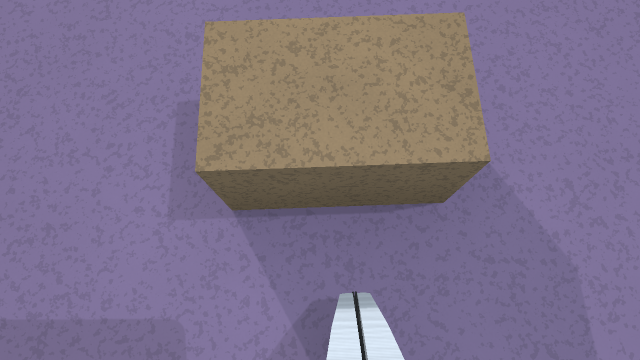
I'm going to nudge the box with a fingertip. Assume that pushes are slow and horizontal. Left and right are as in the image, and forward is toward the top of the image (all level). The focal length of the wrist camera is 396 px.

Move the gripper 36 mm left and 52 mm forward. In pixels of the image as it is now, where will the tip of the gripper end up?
(254, 157)

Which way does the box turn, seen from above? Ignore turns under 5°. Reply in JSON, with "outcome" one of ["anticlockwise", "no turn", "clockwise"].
{"outcome": "clockwise"}

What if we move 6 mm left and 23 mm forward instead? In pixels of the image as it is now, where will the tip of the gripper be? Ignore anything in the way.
(336, 233)
